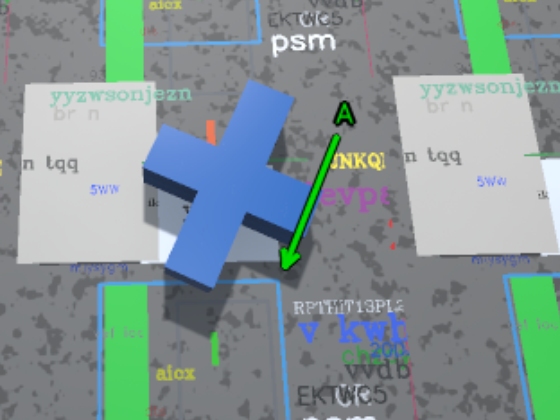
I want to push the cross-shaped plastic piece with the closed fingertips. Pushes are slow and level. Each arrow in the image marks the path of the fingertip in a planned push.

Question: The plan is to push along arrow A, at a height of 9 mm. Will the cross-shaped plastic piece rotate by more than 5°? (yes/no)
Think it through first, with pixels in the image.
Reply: The push goes from (336, 137) to (285, 266).
In the image, it goes mostly down.
The center of mass is at (228, 186).
The push's line passes right of the center of mass.
Pushing down, right of the center of mass, turns it clockwise.
Answer: yes
